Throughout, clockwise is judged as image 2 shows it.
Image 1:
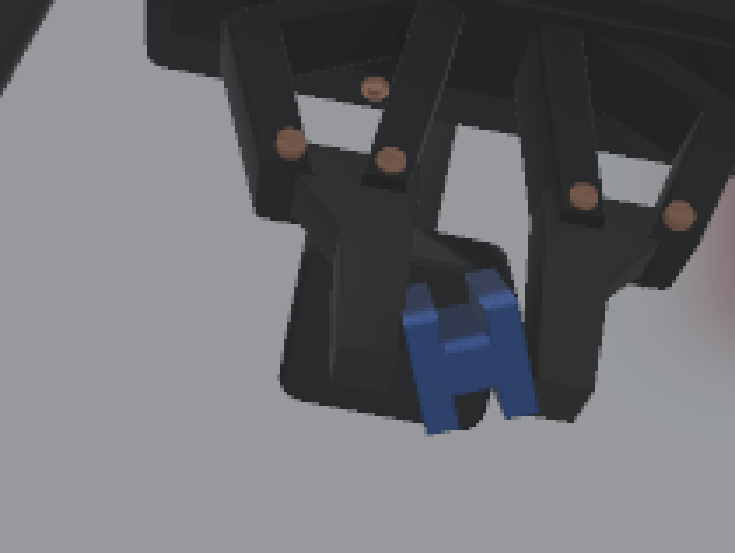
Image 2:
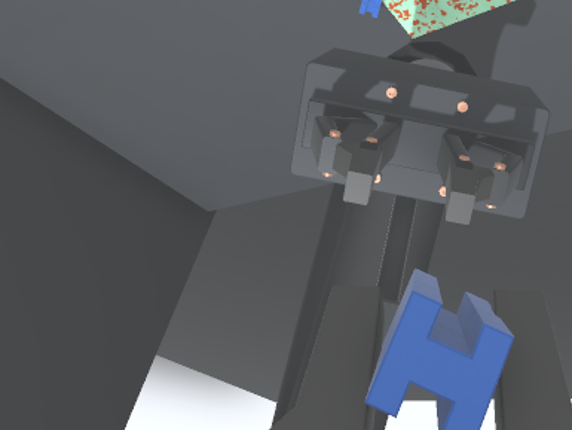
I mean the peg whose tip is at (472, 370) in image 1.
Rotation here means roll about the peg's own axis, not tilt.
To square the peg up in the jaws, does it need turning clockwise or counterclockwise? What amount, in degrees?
22 deg counterclockwise
